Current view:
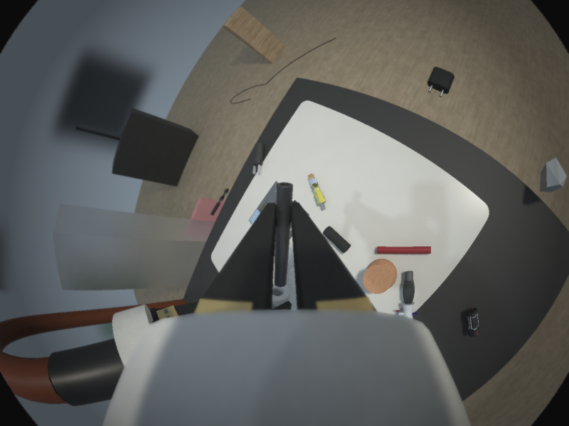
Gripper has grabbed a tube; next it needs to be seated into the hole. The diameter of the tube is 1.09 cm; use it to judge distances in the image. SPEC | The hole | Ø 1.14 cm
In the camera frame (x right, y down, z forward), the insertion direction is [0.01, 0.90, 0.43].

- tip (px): (280, 282)
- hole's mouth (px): (277, 291)
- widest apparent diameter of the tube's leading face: 12 px
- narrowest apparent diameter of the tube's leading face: 9 px
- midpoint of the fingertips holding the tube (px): (283, 211)
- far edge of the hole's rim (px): (277, 287)
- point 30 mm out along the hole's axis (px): (276, 268)
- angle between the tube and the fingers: 90°
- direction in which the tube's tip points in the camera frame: [-0.04, 0.90, 0.42]
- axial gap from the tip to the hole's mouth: 17 mm
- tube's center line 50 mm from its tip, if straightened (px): (279, 234)
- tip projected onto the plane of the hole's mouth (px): (280, 295)

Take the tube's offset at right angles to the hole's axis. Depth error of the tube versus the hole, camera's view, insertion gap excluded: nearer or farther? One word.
nearer

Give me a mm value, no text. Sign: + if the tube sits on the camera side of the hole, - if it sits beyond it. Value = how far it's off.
5

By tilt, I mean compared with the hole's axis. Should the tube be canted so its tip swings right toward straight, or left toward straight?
Right

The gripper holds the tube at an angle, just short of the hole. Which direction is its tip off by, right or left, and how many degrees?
Left, 3 degrees

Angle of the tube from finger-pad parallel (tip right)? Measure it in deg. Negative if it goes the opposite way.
-3
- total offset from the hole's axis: 6 mm
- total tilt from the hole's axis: 3°
